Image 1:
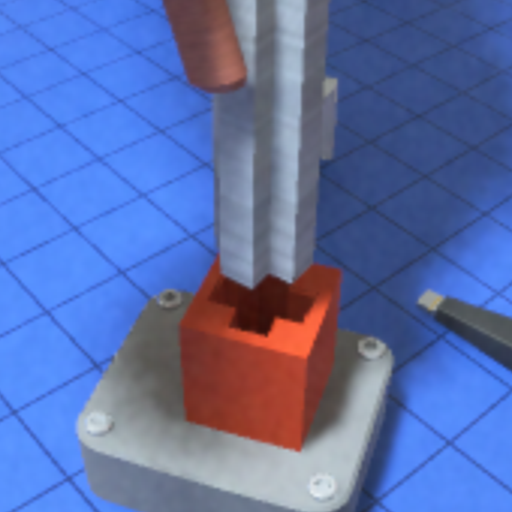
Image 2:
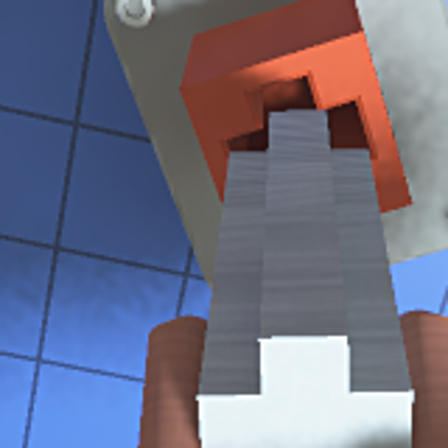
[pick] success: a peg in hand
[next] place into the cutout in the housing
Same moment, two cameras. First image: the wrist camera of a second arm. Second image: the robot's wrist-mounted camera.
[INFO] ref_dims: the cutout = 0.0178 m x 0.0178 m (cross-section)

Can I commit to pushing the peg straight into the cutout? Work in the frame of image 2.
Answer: No. Twist the peg 16° anticlockwise, as seen from its tail end. Then guide it straight in.

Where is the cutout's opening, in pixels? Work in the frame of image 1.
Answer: [263, 296]

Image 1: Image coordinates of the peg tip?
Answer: [263, 255]

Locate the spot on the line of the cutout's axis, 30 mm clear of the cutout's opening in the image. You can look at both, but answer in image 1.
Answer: [265, 169]

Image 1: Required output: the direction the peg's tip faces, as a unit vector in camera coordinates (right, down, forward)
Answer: [-0.02, 0.80, 0.60]

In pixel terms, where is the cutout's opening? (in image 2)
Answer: [299, 148]

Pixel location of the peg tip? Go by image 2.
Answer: [299, 177]

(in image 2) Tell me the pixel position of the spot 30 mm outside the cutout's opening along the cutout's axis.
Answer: [303, 239]

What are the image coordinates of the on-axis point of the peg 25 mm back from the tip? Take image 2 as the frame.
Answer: [301, 262]

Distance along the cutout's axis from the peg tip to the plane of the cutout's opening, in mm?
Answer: 10 mm

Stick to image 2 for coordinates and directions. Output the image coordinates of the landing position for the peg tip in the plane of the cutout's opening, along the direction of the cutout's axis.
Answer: [298, 149]

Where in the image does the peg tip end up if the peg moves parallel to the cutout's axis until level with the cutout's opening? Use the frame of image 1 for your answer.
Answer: [262, 296]

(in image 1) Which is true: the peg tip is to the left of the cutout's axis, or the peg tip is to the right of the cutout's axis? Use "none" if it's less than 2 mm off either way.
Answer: none
